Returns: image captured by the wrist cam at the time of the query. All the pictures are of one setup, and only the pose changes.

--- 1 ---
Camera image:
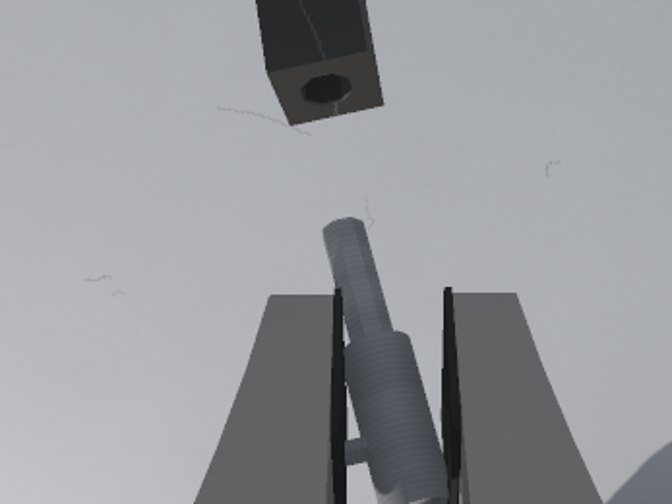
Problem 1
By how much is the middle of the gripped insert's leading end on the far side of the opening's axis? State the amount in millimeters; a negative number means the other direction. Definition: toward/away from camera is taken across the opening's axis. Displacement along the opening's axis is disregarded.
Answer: 3.7
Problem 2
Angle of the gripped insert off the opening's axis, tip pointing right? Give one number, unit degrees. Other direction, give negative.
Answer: -5
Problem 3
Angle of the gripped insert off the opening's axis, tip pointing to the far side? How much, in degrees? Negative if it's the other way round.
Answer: 1

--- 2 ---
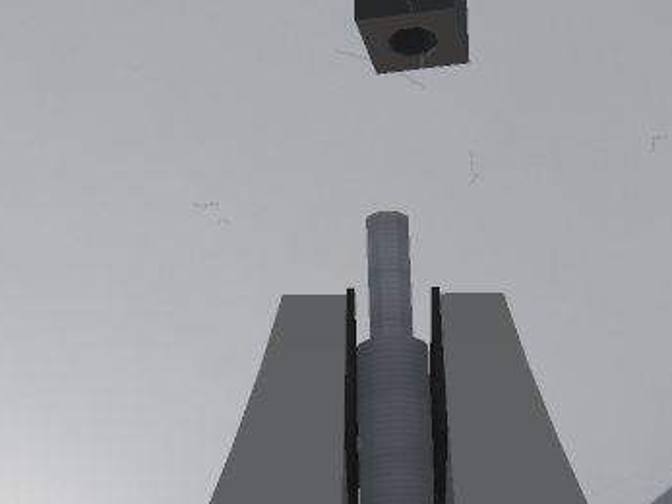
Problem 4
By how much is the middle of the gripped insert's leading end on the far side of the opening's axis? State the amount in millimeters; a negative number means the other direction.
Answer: 0.6
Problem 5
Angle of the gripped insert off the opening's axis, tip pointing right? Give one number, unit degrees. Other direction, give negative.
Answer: -1
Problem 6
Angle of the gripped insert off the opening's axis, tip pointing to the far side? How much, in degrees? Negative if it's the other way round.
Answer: -2

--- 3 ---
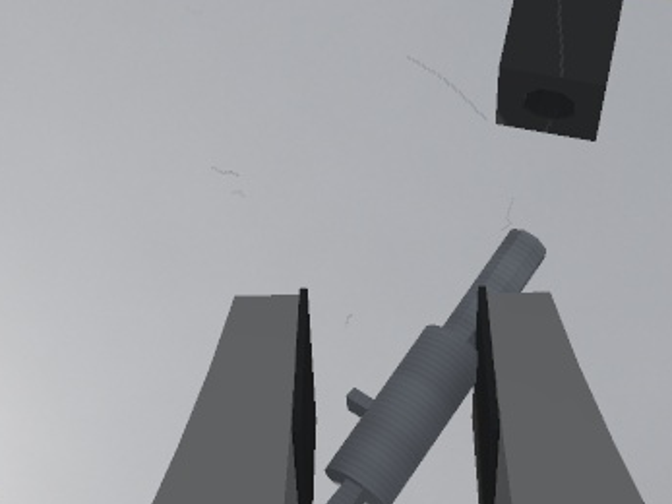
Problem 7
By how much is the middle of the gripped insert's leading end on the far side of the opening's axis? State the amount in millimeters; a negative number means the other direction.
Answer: 8.3
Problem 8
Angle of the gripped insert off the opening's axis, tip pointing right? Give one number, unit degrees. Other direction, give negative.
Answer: 21
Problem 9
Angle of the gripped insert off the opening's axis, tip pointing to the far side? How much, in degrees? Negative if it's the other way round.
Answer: 0

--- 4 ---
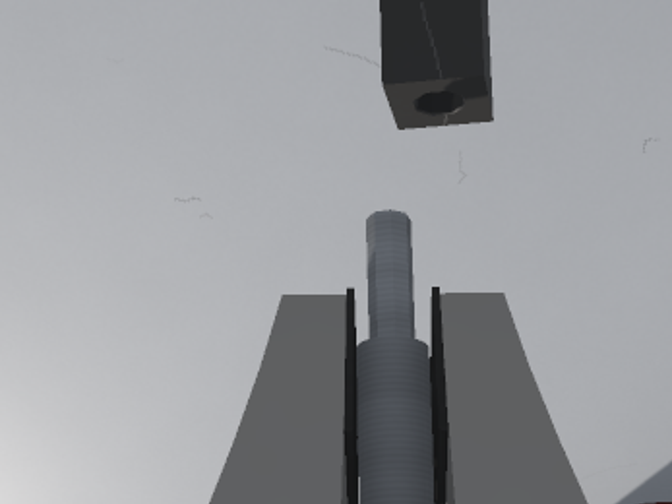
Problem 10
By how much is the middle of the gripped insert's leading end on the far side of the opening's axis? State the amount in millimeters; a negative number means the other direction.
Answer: 0.4
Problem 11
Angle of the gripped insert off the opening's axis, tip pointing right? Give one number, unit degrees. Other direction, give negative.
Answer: 0
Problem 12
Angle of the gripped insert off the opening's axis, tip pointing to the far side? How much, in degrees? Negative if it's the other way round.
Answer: 1

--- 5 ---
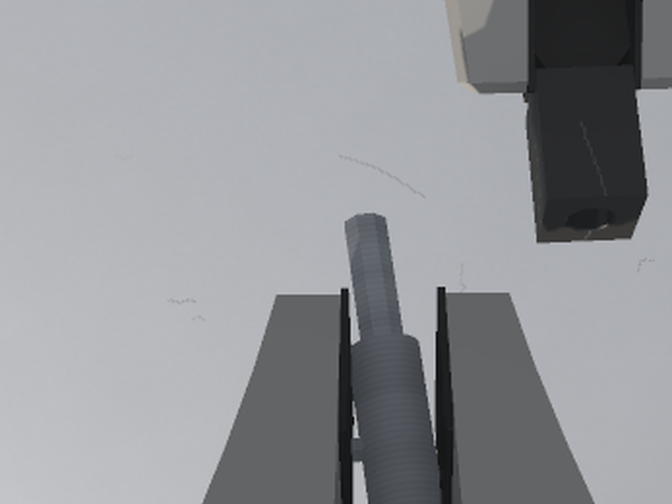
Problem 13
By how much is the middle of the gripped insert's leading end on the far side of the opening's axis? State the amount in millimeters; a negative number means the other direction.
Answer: -4.1
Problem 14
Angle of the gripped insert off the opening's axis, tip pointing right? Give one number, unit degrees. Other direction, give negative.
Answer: -5

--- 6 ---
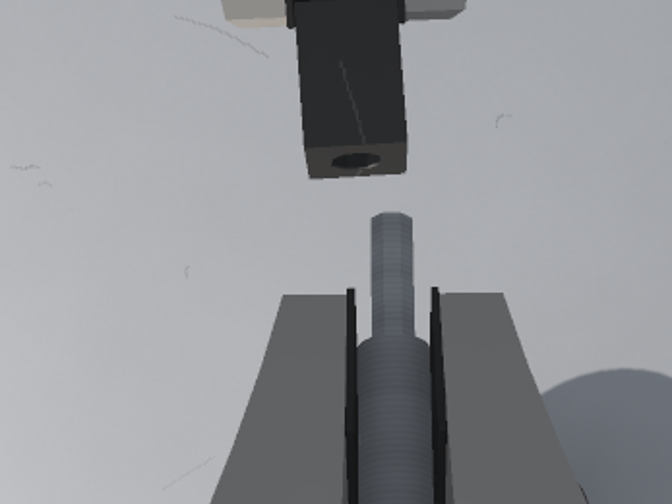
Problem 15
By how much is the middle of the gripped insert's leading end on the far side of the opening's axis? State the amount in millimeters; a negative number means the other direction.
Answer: -0.1
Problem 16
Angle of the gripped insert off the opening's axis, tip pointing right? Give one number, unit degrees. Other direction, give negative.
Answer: 3
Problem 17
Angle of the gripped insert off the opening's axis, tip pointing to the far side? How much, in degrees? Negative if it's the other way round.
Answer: 11

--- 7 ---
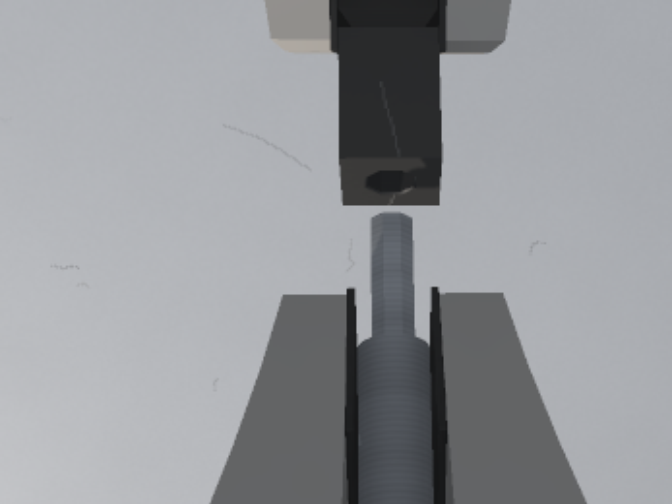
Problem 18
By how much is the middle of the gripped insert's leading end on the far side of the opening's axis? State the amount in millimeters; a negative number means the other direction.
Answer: 0.0
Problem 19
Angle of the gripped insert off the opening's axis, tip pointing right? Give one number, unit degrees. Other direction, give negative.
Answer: 0
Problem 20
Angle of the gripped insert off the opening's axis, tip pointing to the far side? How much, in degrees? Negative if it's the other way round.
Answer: 0
